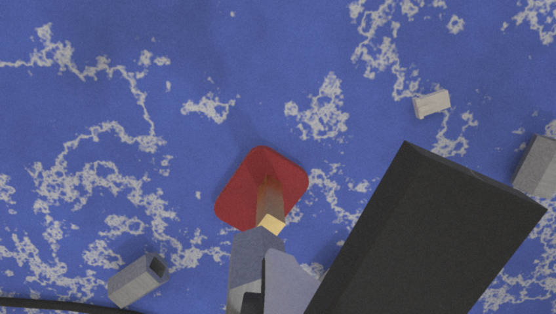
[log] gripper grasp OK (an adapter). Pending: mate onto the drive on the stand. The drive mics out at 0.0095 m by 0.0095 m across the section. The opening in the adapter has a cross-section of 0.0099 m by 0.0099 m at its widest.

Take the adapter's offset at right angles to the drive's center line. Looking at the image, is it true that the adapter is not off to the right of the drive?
Yes
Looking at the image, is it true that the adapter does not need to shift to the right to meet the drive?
No
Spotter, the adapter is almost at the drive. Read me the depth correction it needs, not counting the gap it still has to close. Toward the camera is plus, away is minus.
-2.7 mm
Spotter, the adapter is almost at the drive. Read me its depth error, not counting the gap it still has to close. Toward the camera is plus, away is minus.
+2.7 mm
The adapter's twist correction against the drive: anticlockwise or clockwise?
The twist correction is clockwise.
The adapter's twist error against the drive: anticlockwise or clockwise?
The twist error is anticlockwise.
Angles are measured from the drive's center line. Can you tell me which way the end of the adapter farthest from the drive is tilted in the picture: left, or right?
Right
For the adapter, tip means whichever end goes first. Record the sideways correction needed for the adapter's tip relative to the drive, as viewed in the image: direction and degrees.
Right, 3°
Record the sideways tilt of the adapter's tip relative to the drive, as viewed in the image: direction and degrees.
Left, 3°
